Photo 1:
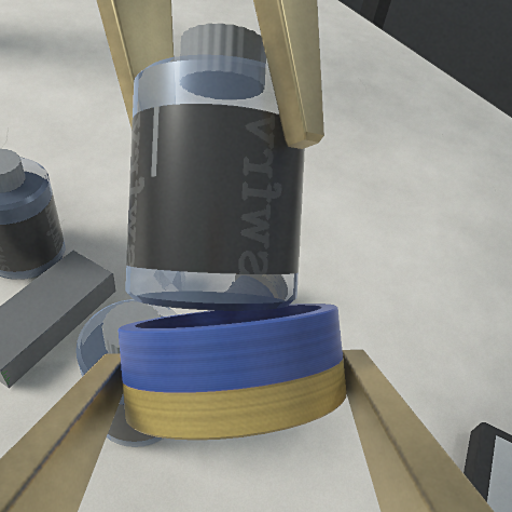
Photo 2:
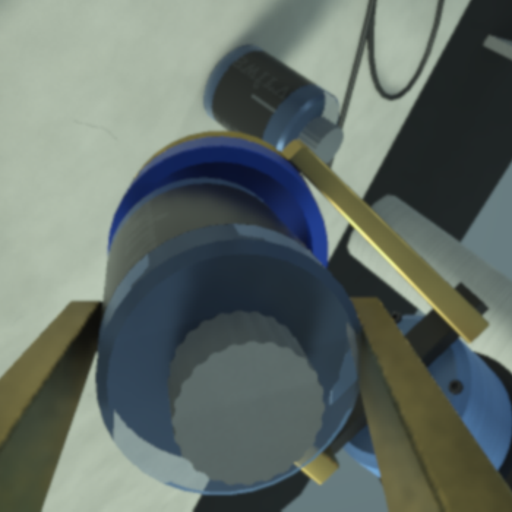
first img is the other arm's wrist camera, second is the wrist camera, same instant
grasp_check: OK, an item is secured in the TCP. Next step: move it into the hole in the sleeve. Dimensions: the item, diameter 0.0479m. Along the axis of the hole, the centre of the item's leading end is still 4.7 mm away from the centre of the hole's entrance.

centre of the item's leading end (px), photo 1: (212, 299)
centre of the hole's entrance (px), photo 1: (229, 315)
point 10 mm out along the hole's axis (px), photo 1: (226, 279)
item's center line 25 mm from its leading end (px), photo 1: (216, 211)
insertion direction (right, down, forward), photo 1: [0.09, 0.99, -0.04]
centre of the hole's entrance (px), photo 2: (218, 253)
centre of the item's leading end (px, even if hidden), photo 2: (199, 265)
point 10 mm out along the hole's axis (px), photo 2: (218, 267)
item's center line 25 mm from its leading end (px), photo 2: (211, 300)
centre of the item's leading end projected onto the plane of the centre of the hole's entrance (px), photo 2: (200, 259)
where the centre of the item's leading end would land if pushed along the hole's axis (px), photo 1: (213, 316)
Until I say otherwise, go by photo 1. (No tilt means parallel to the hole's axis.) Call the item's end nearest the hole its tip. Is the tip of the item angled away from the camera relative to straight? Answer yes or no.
yes
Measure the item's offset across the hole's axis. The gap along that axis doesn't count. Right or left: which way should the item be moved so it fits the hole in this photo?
right
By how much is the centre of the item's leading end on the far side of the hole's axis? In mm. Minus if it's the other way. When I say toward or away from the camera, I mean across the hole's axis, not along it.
2.8
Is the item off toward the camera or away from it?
away
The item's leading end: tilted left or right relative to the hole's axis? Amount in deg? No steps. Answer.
8 deg left
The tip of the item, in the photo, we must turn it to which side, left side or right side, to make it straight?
right
